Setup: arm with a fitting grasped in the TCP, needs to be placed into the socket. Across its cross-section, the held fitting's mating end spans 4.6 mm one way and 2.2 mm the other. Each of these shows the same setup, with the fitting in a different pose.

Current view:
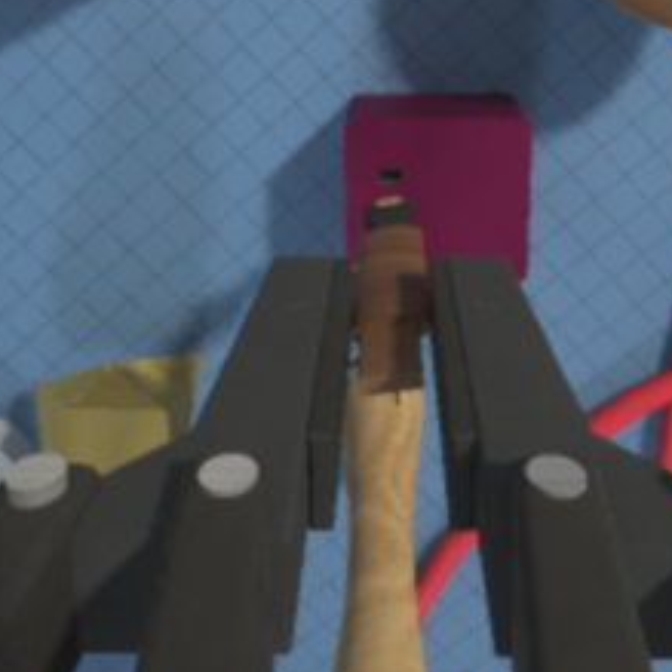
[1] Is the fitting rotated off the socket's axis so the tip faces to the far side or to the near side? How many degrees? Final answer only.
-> Far side, 2 degrees
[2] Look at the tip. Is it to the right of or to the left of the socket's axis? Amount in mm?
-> Left, 0.2 mm
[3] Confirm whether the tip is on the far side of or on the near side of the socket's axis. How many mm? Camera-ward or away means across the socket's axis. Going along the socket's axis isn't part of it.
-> Far side, 1.6 mm
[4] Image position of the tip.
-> (389, 200)
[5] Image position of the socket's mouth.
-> (390, 176)
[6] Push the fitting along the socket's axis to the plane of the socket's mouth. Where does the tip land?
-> (389, 183)
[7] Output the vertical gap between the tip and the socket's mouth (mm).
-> 9.8 mm

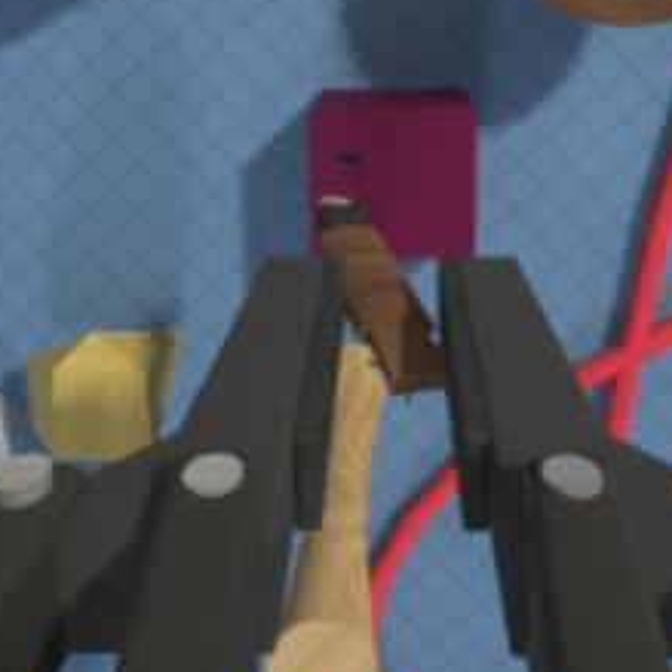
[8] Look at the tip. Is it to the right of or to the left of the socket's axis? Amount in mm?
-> Left, 2.8 mm
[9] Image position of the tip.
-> (328, 199)
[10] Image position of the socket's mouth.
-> (350, 160)
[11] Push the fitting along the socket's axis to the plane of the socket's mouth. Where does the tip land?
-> (337, 159)
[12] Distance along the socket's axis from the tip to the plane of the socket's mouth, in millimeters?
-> Hard to tell at this size: about 18 to 37 mm. A closer look would settle it.

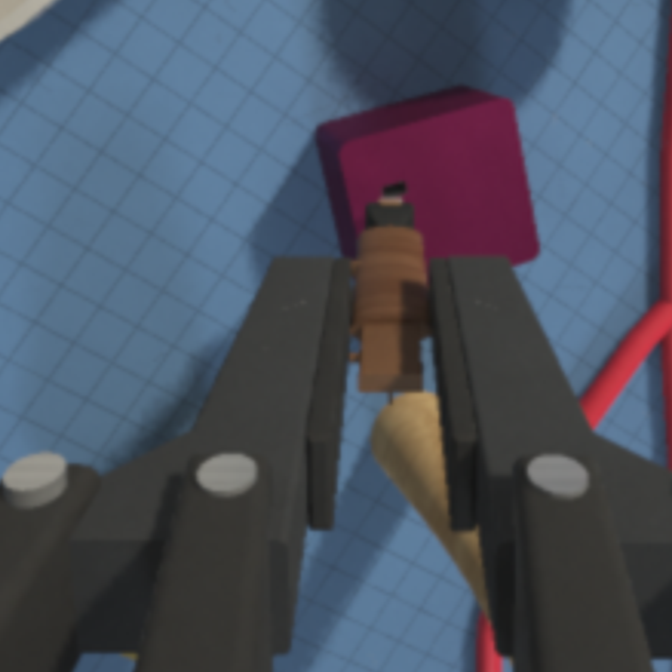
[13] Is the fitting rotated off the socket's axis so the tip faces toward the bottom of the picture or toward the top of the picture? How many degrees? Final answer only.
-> Up, 3 degrees
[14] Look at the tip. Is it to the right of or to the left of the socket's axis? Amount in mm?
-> Left, 2.4 mm
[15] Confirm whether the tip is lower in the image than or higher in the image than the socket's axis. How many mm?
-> Lower, 0.7 mm
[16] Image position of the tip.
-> (389, 200)
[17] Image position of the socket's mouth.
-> (394, 190)
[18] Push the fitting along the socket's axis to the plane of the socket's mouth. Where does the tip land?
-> (383, 194)
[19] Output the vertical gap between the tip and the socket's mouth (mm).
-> 4.3 mm

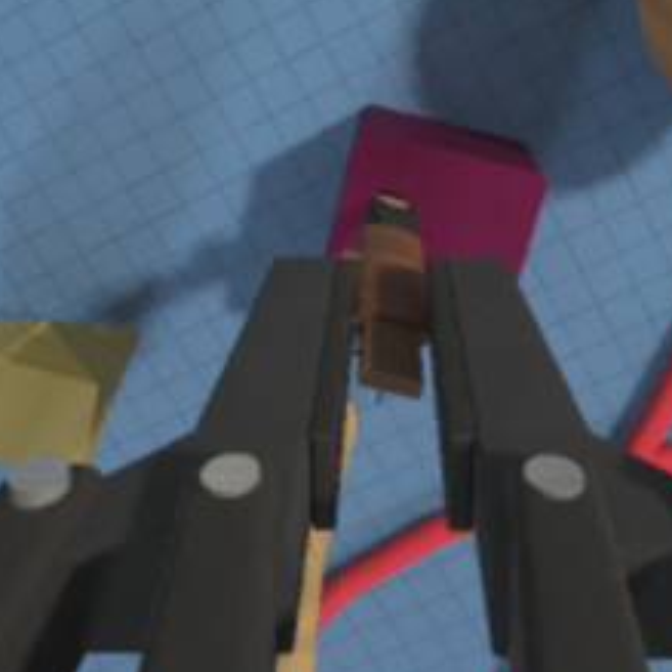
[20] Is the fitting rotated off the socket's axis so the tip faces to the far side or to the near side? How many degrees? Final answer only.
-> Far side, 2 degrees
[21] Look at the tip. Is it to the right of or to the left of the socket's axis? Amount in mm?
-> Left, 0.1 mm
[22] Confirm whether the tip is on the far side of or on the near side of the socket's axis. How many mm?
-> 0.0 mm
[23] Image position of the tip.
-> (389, 200)
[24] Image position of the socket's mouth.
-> (390, 199)
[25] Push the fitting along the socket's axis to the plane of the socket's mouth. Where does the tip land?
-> (389, 199)
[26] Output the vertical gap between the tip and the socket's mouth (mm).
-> 0.7 mm

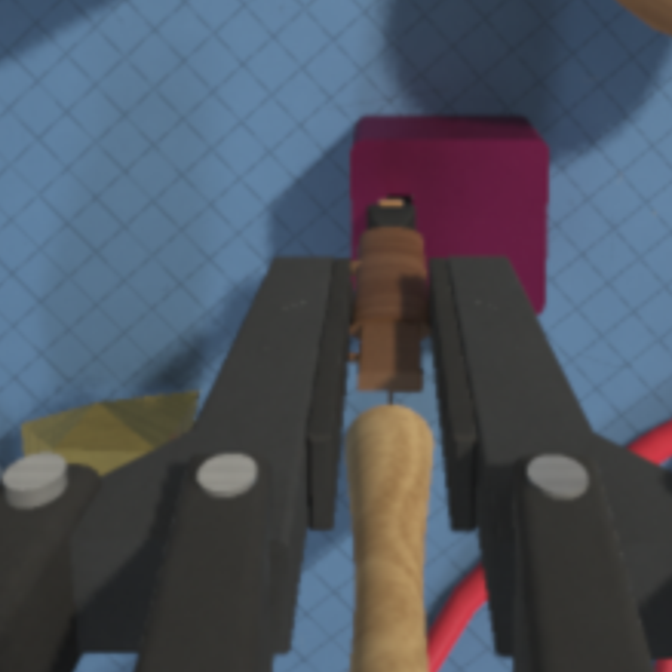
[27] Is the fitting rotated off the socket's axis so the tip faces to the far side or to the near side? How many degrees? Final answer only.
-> 0 degrees
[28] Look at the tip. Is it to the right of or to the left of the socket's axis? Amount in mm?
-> Left, 1.6 mm
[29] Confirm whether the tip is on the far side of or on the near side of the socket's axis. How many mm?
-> 0.0 mm
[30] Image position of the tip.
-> (391, 201)
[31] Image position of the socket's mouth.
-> (399, 201)
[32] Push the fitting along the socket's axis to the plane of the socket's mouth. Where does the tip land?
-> (391, 201)
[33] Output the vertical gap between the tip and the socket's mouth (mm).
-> 0.2 mm

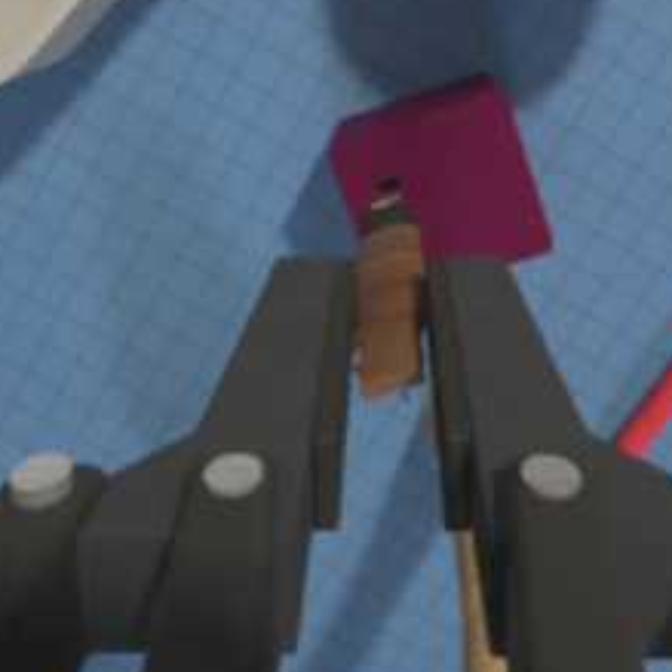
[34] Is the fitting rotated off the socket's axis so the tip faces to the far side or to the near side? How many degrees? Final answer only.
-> 0 degrees
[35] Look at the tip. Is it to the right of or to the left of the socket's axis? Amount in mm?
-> 0.0 mm
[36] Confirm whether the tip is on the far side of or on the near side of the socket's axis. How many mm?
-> Far side, 0.1 mm
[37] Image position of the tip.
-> (387, 201)
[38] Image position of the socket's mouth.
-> (387, 187)
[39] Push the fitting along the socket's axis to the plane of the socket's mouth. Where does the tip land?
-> (387, 187)
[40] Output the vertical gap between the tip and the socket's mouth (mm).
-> 8.8 mm

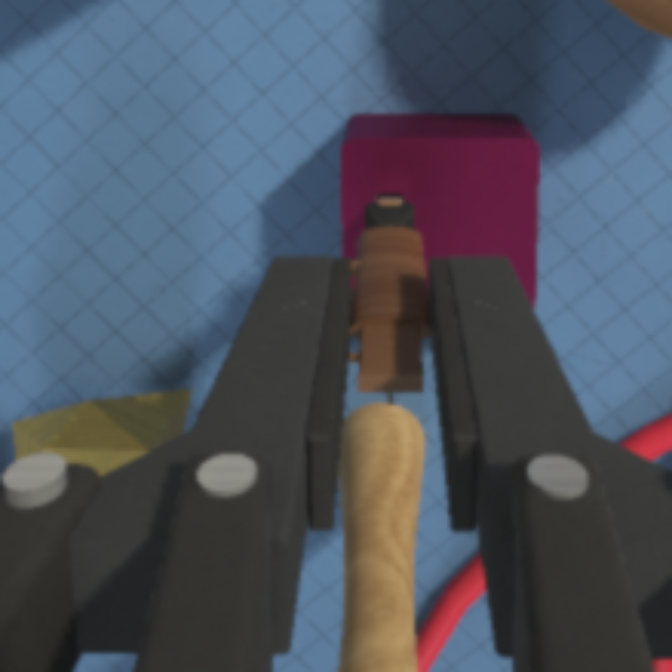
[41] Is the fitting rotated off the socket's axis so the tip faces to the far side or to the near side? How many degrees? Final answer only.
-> 0 degrees
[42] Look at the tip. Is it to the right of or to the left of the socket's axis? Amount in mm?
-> 0.0 mm
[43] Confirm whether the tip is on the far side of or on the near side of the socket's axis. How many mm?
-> 0.0 mm
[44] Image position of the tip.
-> (389, 200)
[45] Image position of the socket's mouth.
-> (389, 200)
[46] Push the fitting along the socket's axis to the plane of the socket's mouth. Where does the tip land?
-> (389, 200)
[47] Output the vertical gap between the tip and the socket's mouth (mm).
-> 0.1 mm

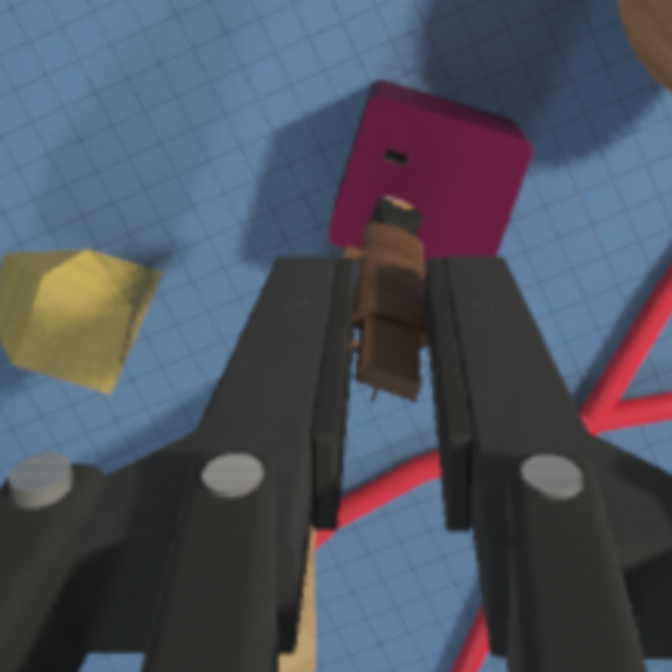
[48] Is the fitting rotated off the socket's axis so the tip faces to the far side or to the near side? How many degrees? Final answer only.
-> 0 degrees
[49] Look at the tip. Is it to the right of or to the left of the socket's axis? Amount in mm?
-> Left, 0.6 mm
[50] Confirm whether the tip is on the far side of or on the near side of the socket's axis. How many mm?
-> Far side, 1.8 mm
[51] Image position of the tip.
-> (394, 201)
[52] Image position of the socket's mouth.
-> (396, 157)
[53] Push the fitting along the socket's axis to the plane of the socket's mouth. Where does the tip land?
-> (393, 165)
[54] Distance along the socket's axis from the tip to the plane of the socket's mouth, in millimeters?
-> Hard to tell at this size: about 14 to 33 mm. A closer look would settle it.
